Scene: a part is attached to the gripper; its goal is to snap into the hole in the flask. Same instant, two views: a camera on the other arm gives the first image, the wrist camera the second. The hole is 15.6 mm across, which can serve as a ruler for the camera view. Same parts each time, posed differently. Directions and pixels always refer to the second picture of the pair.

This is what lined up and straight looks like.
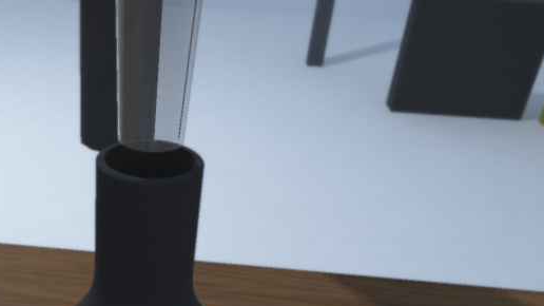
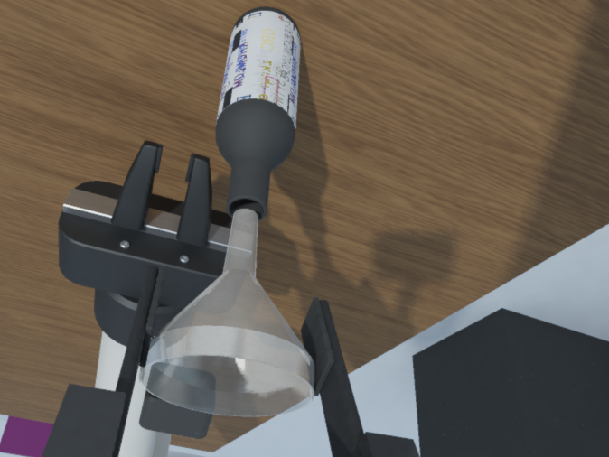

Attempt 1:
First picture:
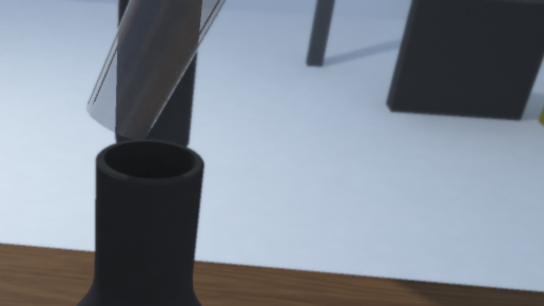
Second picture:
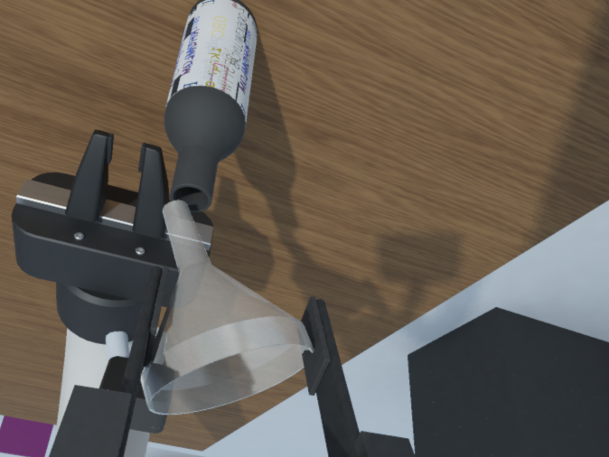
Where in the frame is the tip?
(175,208)
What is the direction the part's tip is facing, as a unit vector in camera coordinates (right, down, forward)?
[-0.32, -0.86, 0.39]
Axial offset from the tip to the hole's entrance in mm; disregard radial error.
6.5 mm

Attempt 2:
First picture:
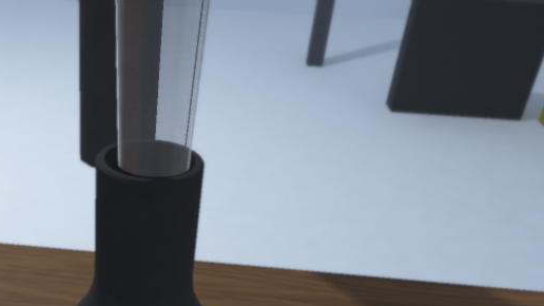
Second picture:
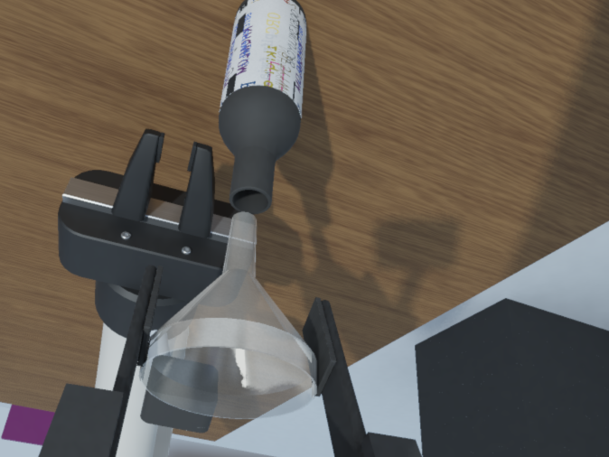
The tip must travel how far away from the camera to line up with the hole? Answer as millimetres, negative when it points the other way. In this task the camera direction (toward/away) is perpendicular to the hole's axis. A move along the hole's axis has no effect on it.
-9.5
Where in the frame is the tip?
(244,220)
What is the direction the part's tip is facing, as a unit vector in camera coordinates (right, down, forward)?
[0.08, -0.83, 0.54]
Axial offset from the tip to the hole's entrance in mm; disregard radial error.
3.2 mm

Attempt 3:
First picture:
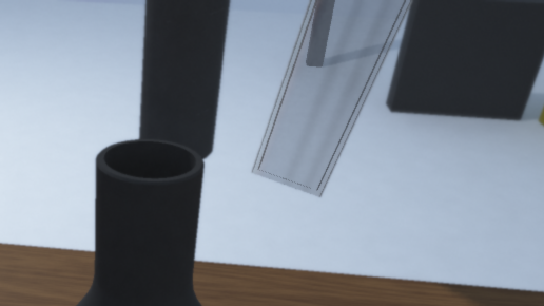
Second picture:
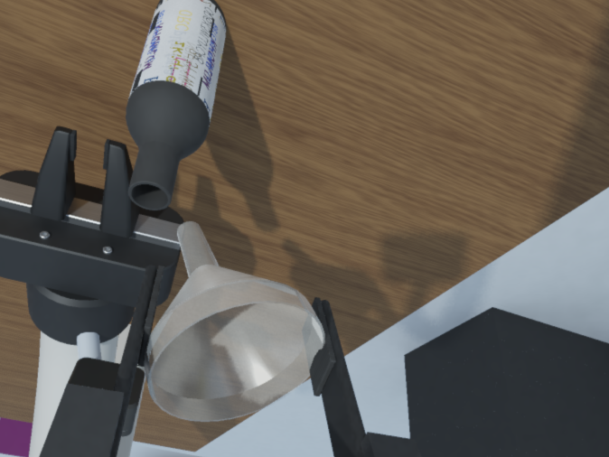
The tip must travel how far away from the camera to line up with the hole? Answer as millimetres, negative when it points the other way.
-14.2
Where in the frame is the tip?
(188,231)
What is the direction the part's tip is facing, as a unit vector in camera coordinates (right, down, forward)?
[-0.29, -0.68, 0.67]
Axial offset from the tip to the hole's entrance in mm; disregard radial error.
2.6 mm

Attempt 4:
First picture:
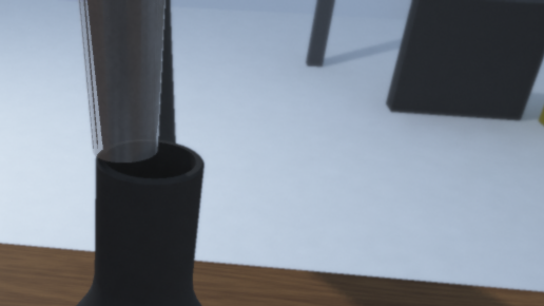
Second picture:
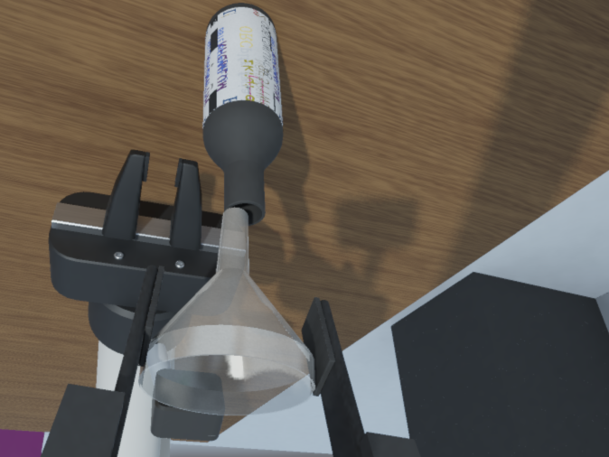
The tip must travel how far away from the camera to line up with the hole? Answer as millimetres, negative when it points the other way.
+1.1
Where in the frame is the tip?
(235,215)
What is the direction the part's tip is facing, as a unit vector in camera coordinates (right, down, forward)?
[0.03, -0.87, 0.50]
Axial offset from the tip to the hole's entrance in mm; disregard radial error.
1.4 mm

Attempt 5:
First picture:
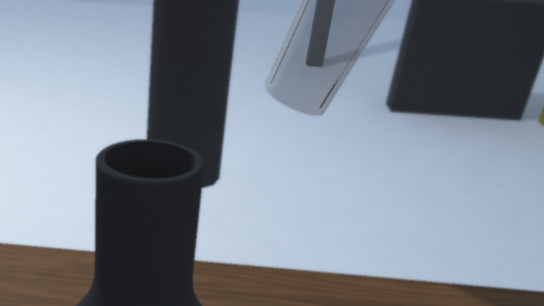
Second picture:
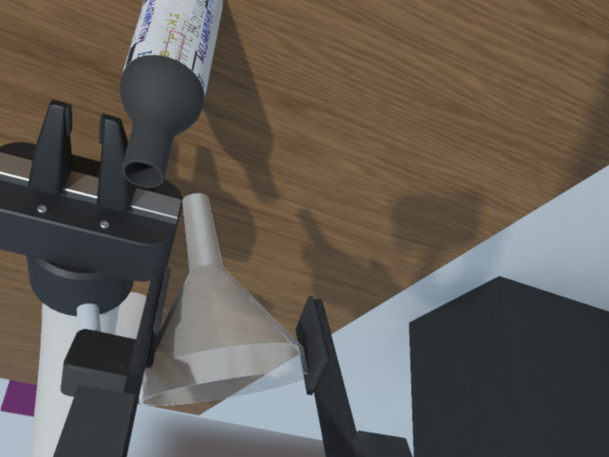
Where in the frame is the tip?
(195,199)
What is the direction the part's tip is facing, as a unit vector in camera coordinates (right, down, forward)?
[-0.17, -0.95, 0.28]
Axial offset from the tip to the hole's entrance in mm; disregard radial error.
9.6 mm
